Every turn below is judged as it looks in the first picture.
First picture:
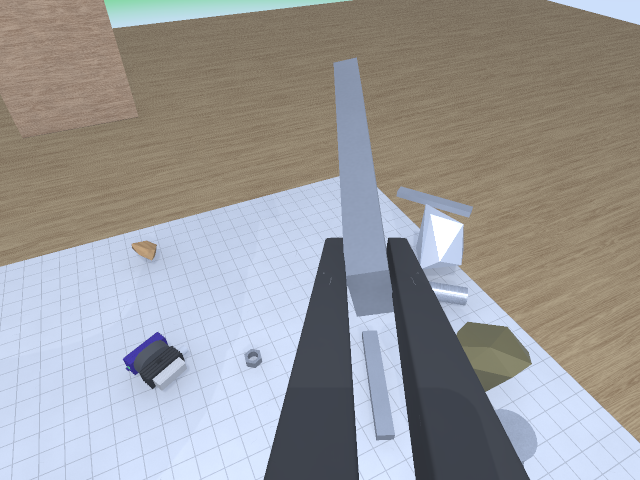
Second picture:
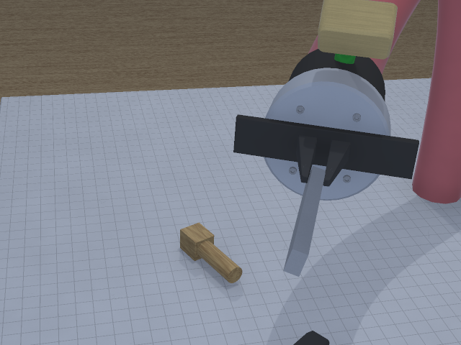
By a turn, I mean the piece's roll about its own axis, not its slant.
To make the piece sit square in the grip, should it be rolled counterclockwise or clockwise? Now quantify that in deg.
clockwise, 13 degrees
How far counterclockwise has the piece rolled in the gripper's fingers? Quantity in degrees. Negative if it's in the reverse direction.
13
